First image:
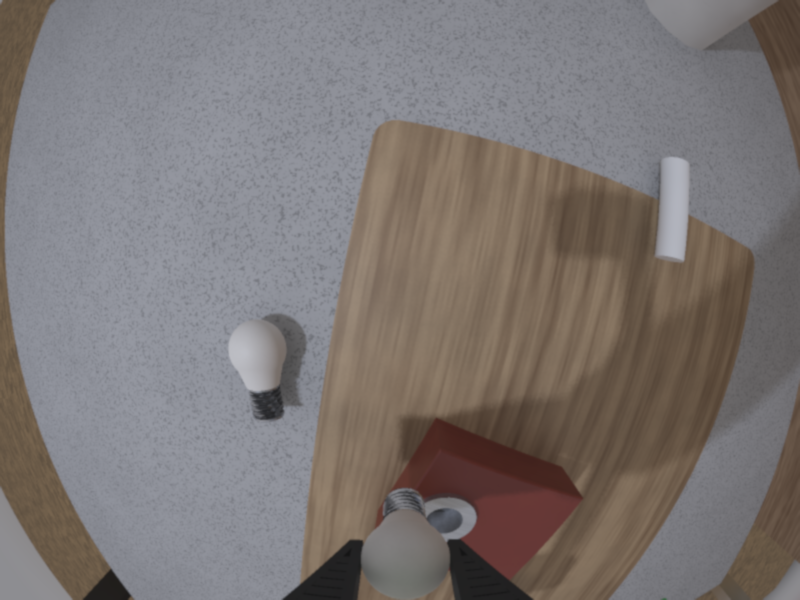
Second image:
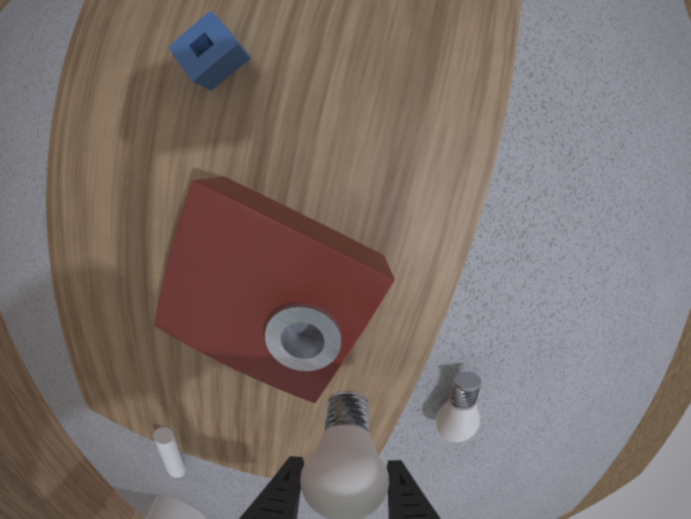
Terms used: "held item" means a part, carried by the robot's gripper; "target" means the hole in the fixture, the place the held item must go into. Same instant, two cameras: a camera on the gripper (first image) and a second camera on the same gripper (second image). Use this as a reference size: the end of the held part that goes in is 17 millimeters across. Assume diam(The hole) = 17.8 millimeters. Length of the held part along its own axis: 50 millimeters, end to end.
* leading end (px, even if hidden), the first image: (404, 503)
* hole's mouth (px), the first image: (444, 521)
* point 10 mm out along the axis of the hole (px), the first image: (445, 535)
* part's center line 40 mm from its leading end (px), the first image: (405, 568)
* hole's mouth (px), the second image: (302, 341)
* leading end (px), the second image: (347, 402)
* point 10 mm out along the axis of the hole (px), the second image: (299, 355)
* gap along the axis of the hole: 11.9 mm
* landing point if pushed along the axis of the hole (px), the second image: (347, 383)
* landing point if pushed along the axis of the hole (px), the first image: (405, 486)
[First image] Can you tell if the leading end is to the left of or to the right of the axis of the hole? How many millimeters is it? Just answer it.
left, 17.1 mm
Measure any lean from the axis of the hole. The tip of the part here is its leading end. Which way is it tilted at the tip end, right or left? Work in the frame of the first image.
left
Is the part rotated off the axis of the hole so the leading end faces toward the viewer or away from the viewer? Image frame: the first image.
away
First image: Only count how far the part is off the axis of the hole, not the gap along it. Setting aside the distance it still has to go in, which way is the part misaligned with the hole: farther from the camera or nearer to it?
Nearer
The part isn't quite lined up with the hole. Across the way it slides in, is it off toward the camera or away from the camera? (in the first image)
toward
